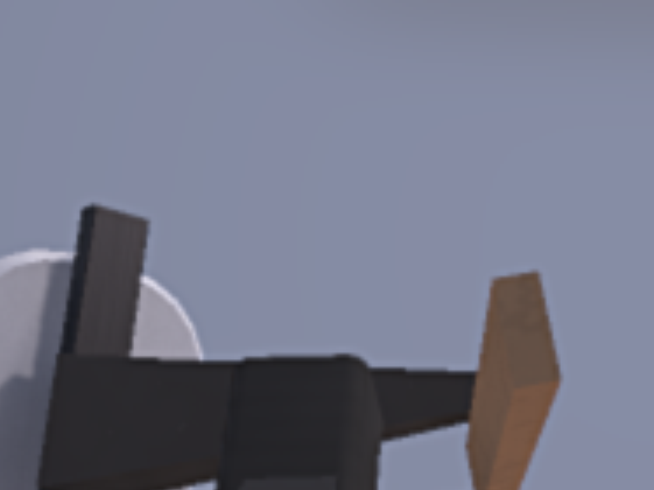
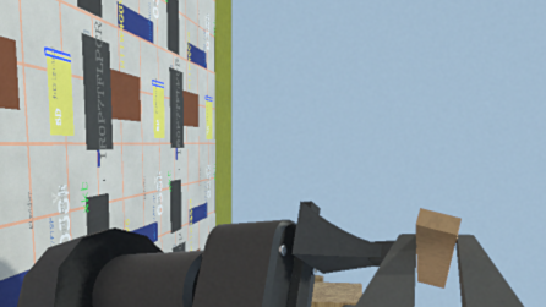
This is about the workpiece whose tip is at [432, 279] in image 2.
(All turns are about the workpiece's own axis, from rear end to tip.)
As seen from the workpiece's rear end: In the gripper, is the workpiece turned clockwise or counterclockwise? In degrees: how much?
clockwise, 14°
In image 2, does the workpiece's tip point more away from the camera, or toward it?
away
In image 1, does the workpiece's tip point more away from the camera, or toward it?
toward
